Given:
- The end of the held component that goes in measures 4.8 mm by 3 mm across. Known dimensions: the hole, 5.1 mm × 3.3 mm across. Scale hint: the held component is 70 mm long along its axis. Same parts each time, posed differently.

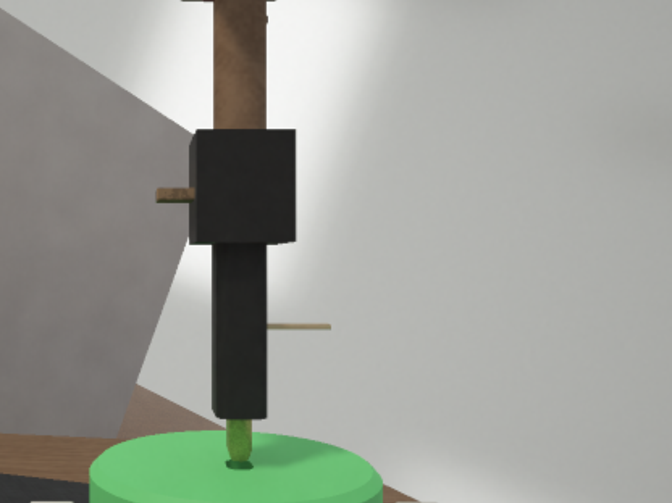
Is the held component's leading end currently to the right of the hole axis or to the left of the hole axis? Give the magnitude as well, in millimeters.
0.0 mm

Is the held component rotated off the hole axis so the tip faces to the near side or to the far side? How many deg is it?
0°

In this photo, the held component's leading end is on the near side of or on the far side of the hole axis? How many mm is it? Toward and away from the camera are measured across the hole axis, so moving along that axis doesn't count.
0.0 mm

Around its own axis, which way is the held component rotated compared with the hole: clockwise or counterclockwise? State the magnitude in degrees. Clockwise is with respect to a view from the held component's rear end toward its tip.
0°

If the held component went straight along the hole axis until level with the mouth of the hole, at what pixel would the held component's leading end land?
(239, 464)

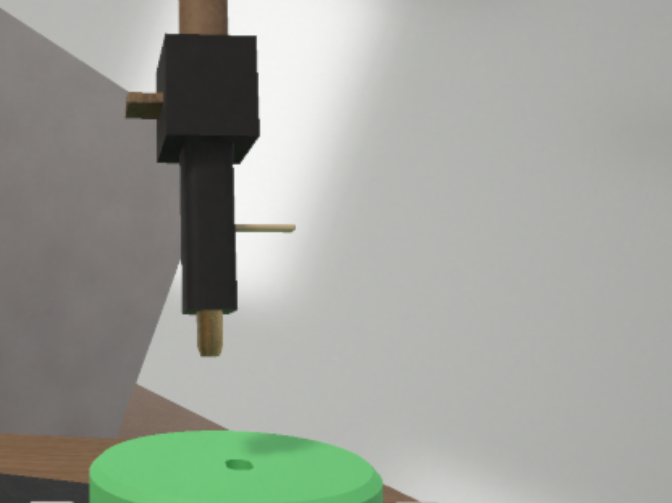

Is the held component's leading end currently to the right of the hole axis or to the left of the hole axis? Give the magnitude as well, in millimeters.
left, 3.6 mm

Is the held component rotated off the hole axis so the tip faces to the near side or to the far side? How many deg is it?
near side, 9°

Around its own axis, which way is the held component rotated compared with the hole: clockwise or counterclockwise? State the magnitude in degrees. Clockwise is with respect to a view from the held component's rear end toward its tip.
counterclockwise, 4°

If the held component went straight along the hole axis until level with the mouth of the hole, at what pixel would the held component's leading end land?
(210, 464)

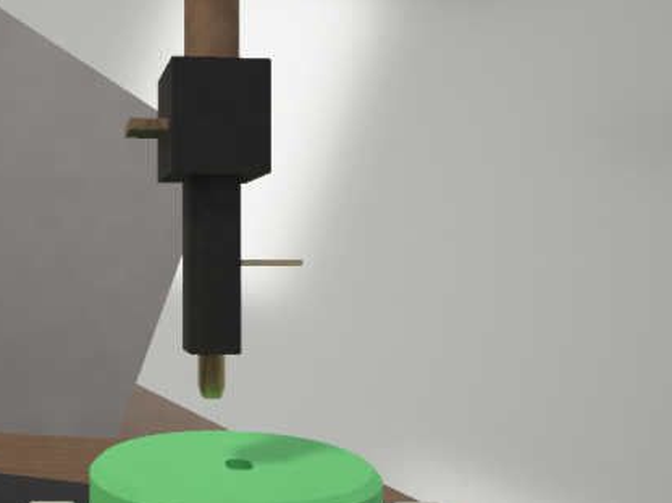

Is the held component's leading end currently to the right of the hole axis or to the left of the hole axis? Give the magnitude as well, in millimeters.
left, 3.4 mm

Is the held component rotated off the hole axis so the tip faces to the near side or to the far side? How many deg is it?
0°

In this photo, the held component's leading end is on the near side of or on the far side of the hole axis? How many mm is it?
near side, 2.2 mm

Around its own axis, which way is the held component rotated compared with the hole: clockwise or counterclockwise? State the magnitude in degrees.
counterclockwise, 6°

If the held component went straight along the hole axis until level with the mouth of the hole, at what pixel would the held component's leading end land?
(211, 468)

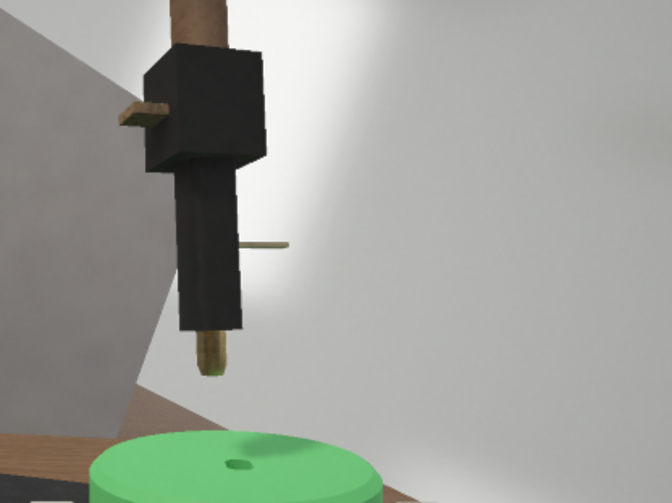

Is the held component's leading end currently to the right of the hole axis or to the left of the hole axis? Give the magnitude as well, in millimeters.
left, 3.3 mm

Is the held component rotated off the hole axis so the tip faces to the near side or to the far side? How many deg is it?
near side, 5°

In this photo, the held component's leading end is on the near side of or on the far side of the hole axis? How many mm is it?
near side, 0.5 mm

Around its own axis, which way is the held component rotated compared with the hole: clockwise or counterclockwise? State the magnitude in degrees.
counterclockwise, 19°

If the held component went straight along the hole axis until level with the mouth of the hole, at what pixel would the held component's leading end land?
(212, 464)

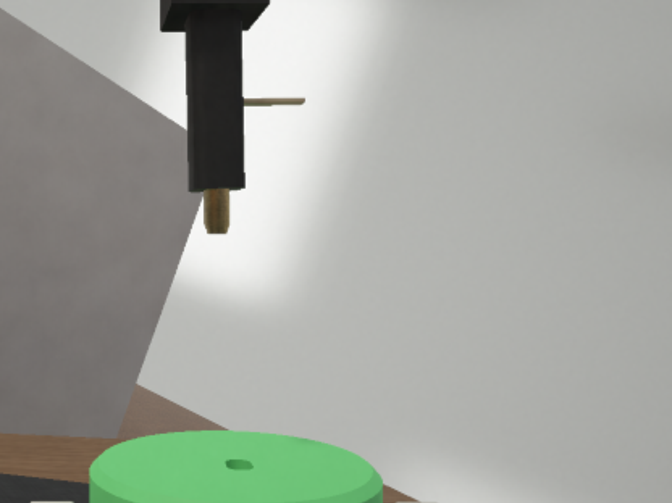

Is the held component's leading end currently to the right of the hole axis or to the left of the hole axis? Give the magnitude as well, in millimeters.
left, 2.7 mm

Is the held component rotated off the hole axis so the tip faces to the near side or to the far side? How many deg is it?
far side, 2°

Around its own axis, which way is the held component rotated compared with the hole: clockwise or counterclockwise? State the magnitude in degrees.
counterclockwise, 4°

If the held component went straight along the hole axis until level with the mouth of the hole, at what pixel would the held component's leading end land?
(217, 464)

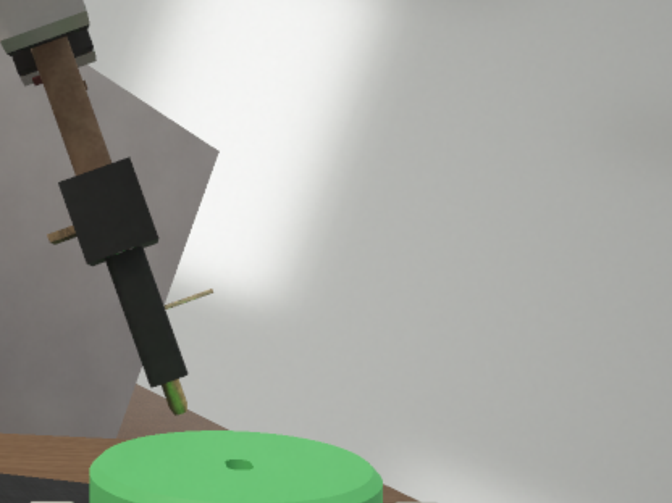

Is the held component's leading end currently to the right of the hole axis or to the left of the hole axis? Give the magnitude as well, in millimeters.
left, 8.0 mm

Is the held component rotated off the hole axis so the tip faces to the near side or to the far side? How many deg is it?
0°

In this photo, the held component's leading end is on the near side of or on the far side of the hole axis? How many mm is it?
far side, 23.9 mm

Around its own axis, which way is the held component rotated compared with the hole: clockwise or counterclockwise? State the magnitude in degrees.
0°

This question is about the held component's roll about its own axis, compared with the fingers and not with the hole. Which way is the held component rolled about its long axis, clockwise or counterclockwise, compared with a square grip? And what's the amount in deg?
0°

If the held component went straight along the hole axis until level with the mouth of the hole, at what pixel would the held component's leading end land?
(180, 422)

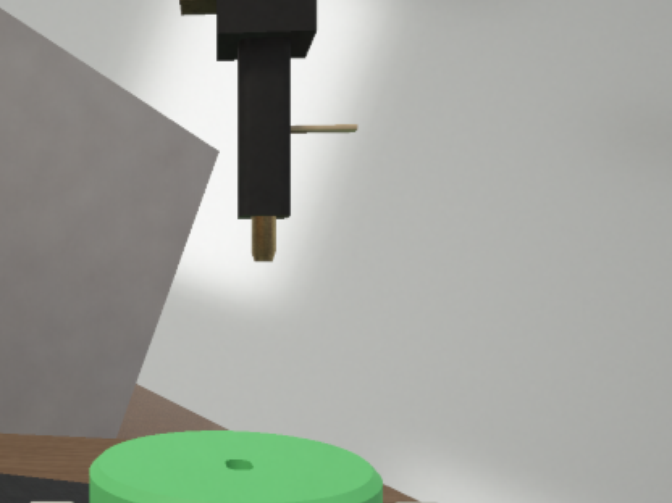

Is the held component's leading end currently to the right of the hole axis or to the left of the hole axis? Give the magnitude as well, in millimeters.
right, 3.0 mm

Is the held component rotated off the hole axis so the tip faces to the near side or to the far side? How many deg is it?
0°

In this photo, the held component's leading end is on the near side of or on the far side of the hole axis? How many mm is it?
near side, 0.1 mm

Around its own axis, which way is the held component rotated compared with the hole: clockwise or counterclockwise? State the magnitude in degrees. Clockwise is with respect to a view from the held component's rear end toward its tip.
clockwise, 6°

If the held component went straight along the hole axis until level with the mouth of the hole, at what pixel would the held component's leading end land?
(263, 465)
